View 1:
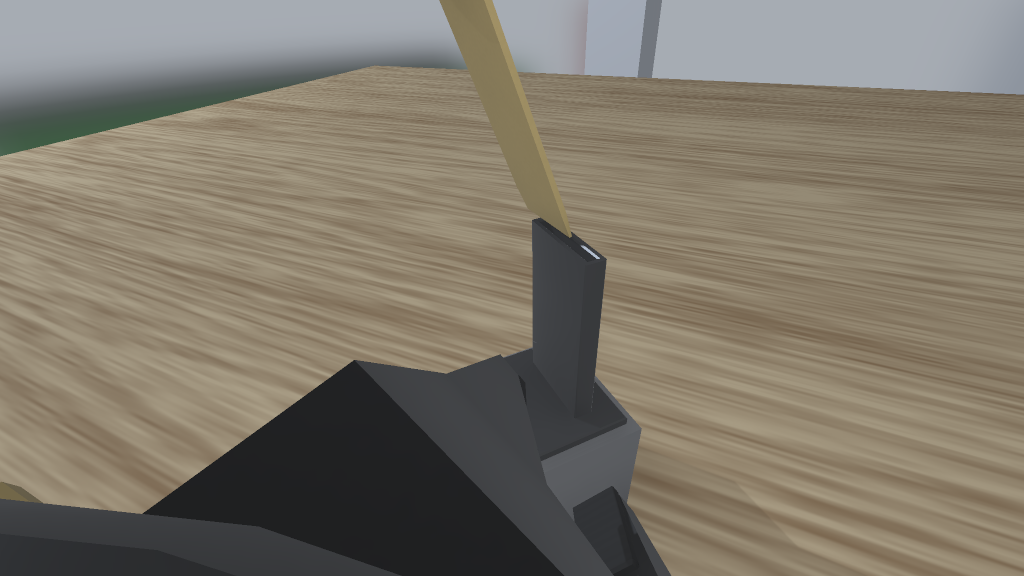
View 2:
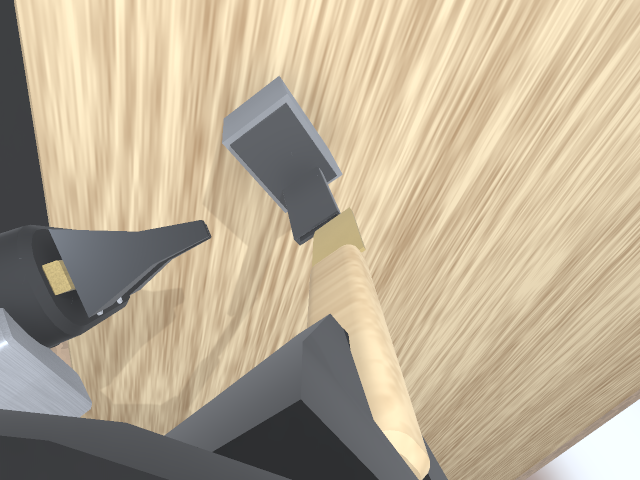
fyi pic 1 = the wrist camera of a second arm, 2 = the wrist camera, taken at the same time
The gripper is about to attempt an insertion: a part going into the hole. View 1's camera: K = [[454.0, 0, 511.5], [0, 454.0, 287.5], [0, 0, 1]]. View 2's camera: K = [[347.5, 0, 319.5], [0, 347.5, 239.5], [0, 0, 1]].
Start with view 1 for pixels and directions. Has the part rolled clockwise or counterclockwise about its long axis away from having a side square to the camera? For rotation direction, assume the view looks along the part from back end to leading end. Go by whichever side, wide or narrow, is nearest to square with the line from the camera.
Counterclockwise
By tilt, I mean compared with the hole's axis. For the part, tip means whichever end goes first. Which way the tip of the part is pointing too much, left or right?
It points too much to the right.
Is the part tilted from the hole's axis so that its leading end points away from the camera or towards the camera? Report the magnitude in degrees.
10.5° away
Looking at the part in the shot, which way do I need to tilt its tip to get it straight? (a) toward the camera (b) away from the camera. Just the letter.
a
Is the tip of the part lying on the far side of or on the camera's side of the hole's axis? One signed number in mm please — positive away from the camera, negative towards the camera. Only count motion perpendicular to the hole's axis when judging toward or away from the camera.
8.1
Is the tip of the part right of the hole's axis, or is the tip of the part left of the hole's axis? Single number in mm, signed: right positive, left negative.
-5.3
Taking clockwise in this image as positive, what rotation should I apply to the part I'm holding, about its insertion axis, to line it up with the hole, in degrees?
+2.3°
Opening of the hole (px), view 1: (566, 238)
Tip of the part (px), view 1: (548, 221)
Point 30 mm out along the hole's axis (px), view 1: (571, 127)
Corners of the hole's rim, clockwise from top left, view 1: (539, 220), (548, 218), (597, 258), (588, 260)
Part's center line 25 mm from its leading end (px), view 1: (519, 146)
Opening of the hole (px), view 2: (318, 228)
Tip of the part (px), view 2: (332, 219)
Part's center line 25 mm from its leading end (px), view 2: (334, 234)
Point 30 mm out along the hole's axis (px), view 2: (329, 262)
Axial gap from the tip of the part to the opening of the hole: 1.0 mm
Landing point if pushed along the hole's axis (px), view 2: (332, 218)
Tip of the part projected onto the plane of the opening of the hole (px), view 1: (548, 224)
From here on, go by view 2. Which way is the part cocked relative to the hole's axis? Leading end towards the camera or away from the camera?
Away
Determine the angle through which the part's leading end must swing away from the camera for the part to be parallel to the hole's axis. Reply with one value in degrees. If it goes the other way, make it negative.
-20.1
